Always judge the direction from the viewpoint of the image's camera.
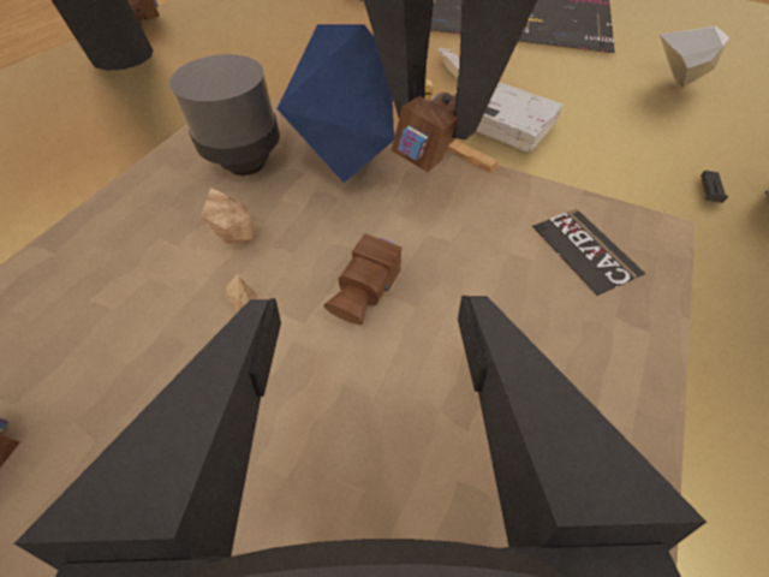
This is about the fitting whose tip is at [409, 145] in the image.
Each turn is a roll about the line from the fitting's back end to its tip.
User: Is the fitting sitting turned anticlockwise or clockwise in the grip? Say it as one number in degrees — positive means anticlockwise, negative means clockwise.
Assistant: -16

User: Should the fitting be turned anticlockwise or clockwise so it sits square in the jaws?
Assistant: anticlockwise
